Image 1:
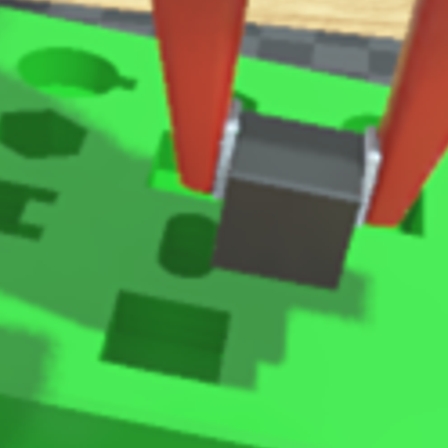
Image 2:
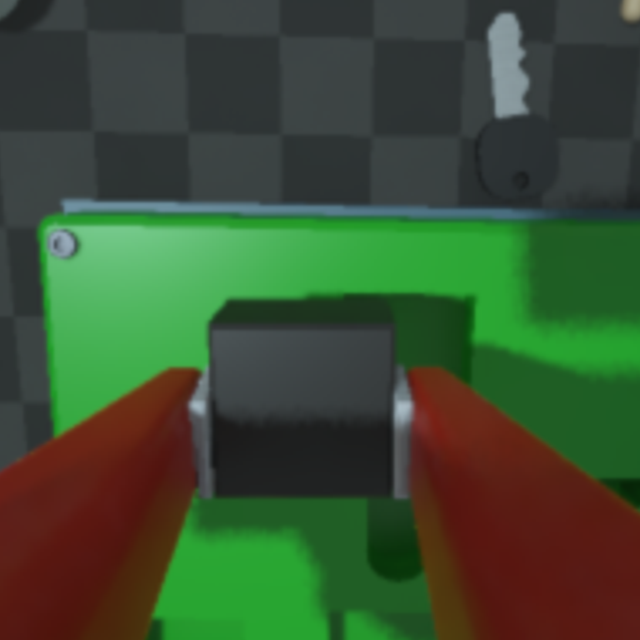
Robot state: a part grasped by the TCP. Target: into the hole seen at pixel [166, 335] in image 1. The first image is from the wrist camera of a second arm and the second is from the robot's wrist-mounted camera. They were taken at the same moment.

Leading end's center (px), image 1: (277, 246)
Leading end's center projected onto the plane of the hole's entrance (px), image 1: (249, 366)
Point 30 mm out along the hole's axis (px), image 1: (185, 223)
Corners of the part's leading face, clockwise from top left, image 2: (233, 302), (381, 302), (379, 442), (238, 442)
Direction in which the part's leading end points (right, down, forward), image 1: [-0.15, 0.70, 0.70]
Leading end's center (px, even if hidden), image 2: (308, 374)
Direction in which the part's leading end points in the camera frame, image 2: [0.00, -0.25, 0.97]
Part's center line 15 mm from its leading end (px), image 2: (304, 400)

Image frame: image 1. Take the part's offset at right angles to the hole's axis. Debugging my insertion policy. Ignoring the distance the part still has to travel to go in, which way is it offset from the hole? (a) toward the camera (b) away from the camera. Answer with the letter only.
a

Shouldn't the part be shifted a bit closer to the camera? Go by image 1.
No
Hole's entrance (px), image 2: (407, 358)
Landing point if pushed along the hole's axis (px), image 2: (313, 334)

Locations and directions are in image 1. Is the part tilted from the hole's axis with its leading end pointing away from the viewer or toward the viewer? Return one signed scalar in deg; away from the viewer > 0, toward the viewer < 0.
0

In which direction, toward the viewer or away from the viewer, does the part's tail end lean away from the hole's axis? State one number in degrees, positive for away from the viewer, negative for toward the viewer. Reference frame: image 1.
0
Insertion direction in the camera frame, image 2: [0.00, -0.25, 0.97]

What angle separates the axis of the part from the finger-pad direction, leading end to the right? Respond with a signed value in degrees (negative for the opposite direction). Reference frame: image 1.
0
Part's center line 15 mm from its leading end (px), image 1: (292, 181)
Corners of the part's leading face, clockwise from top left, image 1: (225, 203), (336, 225), (332, 291), (213, 268)
